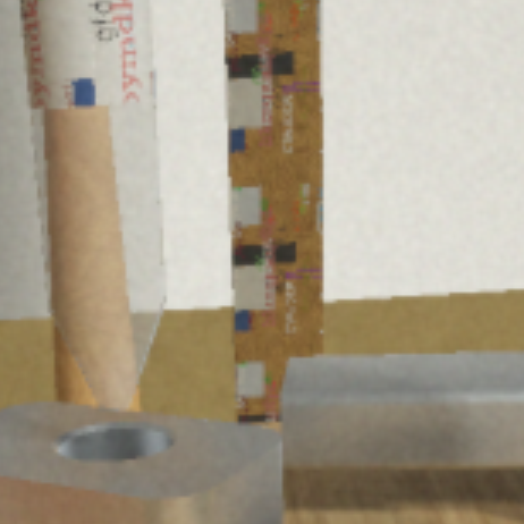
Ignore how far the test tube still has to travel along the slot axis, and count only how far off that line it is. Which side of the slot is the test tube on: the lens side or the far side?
the lens side
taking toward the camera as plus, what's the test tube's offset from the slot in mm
+5 mm
